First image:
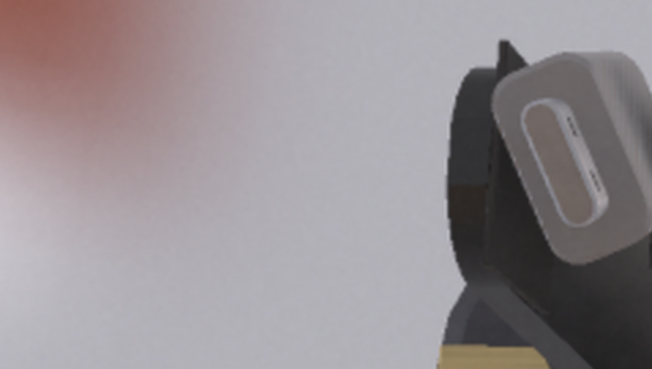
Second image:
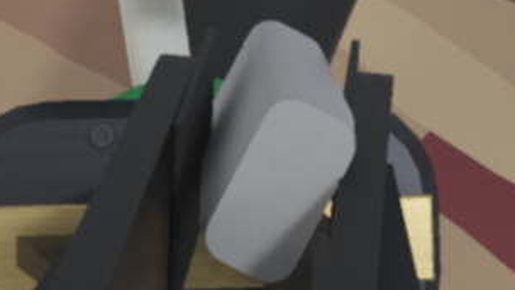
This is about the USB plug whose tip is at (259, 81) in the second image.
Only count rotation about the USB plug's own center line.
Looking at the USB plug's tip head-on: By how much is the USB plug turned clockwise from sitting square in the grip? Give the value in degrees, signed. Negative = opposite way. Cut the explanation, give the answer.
-23

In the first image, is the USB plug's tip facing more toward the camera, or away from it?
toward
